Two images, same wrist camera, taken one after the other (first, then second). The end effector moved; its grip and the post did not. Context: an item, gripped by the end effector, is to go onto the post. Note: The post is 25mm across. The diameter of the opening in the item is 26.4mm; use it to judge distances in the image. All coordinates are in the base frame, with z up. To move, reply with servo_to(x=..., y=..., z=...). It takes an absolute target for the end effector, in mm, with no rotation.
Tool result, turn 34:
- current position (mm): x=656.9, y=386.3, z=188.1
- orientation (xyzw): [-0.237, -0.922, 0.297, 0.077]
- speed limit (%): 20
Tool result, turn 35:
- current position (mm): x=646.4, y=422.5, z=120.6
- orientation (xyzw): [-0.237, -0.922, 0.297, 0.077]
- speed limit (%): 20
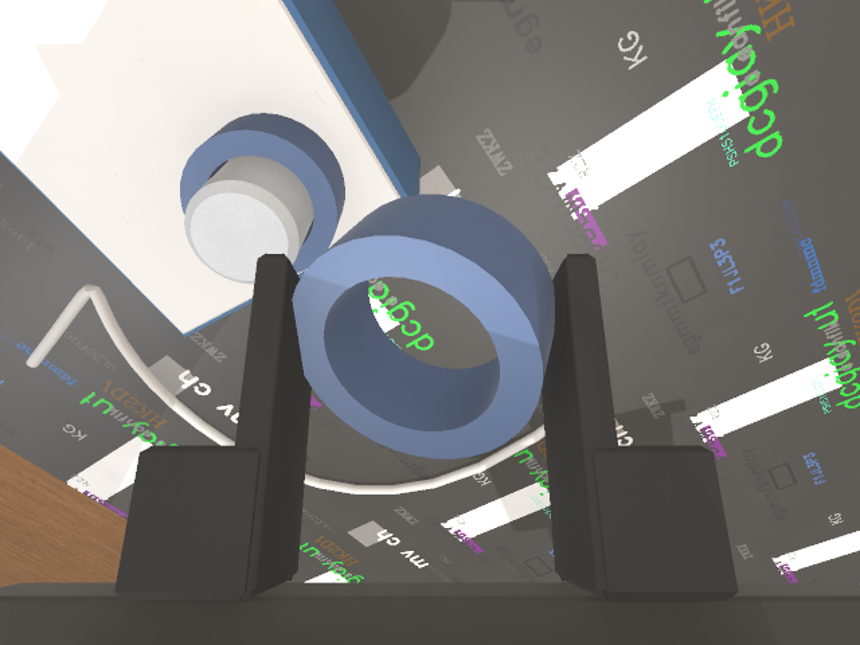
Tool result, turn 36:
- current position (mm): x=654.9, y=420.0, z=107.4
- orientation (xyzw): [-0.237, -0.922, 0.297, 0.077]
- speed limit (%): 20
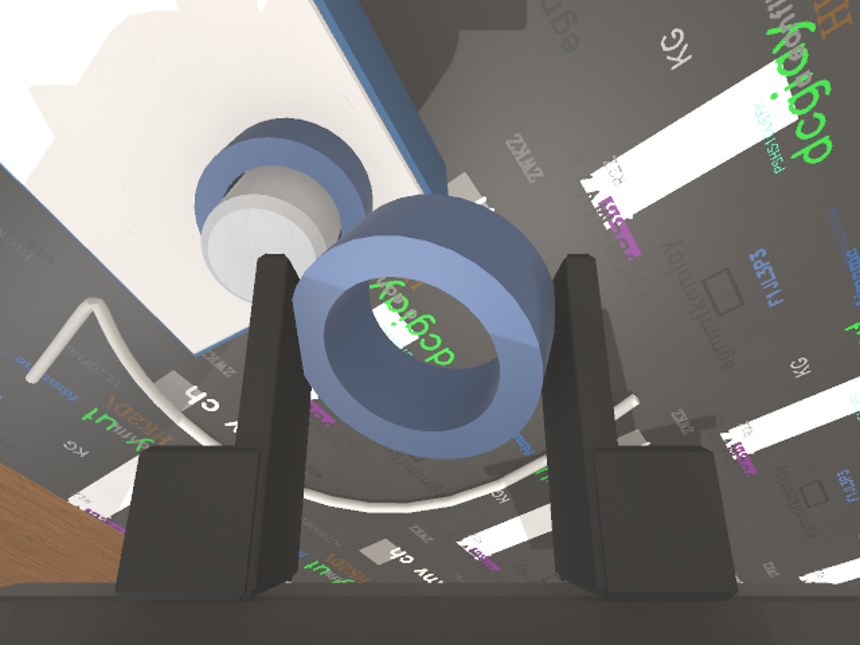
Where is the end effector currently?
x=654.9, y=420.0, z=107.4
